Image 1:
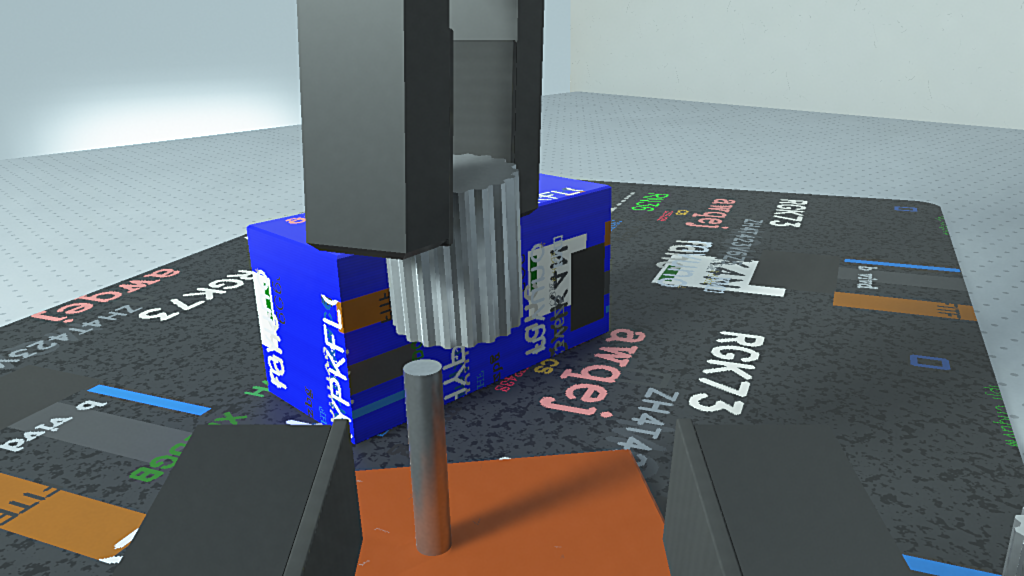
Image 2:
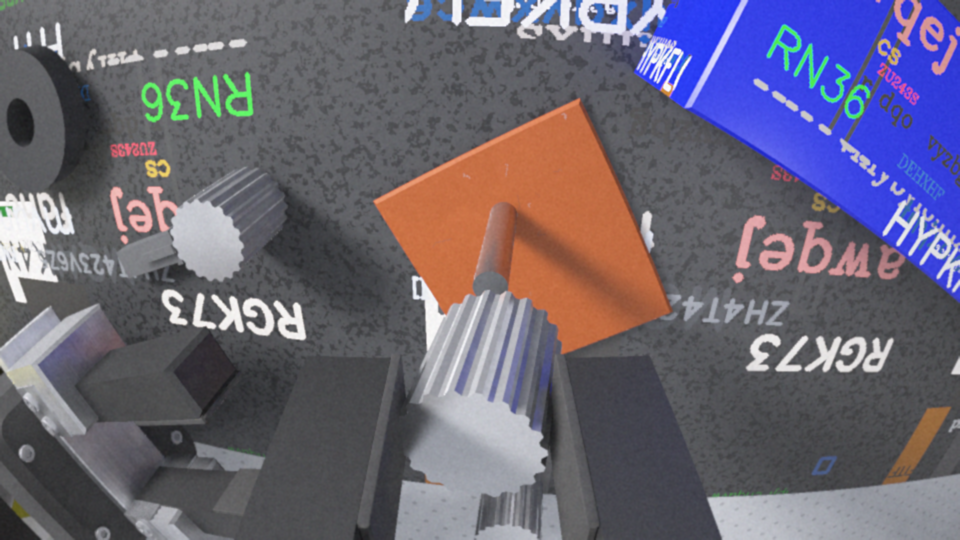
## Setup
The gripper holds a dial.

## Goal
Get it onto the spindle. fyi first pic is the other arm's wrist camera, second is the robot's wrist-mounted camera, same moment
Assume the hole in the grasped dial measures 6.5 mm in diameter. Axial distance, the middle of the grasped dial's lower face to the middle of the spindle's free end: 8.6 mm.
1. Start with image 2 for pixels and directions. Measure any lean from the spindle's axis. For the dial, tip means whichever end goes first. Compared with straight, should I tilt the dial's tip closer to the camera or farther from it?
Farther from the camera.

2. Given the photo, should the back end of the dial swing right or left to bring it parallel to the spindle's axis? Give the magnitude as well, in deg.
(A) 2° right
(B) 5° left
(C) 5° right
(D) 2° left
C

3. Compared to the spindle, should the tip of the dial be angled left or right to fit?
Left.

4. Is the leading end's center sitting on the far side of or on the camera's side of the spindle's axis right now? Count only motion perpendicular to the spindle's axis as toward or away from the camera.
far side

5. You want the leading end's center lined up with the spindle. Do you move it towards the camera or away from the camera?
towards
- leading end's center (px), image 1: [458, 317]
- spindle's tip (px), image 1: [422, 367]
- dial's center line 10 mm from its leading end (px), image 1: [454, 259]
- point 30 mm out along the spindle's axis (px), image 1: [410, 185]
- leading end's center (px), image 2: [499, 343]
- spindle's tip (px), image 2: [490, 287]
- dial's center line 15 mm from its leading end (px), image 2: [482, 404]
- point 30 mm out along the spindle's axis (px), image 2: [468, 402]
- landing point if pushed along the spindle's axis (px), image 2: [503, 316]
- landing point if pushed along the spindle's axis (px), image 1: [460, 366]

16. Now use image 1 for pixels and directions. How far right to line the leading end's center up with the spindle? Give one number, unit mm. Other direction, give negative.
-6

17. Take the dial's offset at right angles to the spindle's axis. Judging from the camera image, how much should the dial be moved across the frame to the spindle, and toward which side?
6 mm toward the left
